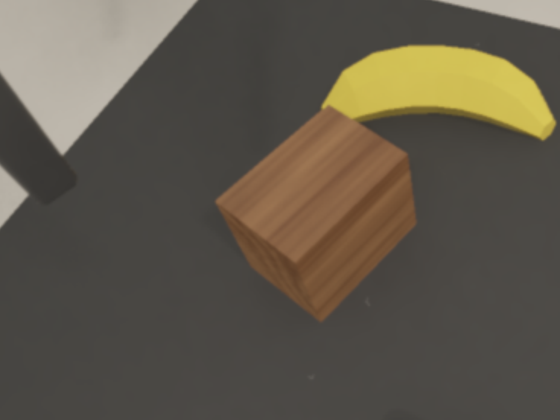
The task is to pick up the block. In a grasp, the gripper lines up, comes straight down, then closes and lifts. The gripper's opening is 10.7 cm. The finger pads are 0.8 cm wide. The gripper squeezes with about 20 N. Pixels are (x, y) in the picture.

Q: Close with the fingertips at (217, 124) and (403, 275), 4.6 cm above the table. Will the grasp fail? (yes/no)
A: no
